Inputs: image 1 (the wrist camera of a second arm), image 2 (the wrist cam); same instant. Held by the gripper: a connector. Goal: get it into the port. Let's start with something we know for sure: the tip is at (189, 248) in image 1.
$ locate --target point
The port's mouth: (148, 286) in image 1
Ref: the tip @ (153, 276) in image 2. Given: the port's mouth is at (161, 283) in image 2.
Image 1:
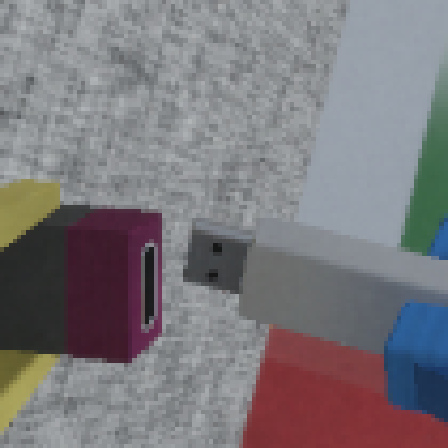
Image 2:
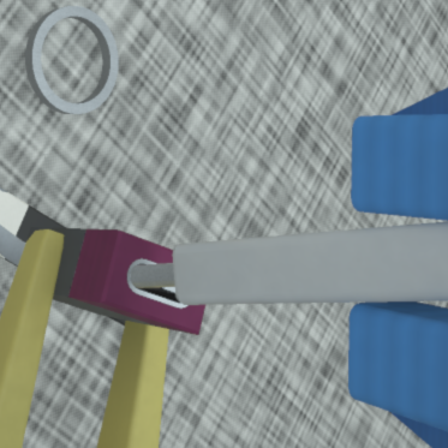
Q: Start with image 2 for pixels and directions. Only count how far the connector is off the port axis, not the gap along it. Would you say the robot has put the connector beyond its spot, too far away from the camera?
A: No

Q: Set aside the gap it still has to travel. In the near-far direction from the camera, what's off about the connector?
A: It's too near the camera.

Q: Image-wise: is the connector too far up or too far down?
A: Too far up

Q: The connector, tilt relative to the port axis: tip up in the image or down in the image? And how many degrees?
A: 7° down

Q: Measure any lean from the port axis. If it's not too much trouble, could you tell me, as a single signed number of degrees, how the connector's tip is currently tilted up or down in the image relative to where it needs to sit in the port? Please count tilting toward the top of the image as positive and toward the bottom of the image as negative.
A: -7°

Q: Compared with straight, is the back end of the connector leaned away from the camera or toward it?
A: Away from the camera

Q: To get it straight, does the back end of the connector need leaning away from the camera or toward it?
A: Toward the camera

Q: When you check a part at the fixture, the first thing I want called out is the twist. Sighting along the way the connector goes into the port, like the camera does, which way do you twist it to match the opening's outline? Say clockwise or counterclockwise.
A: clockwise

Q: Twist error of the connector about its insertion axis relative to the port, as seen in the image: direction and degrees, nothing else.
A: counterclockwise 17°
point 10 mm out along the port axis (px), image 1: (230, 294)
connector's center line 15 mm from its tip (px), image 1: (317, 282)
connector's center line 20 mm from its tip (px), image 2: (315, 268)
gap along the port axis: 5.1 mm
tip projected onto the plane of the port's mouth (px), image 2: (128, 273)
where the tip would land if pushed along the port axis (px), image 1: (147, 244)
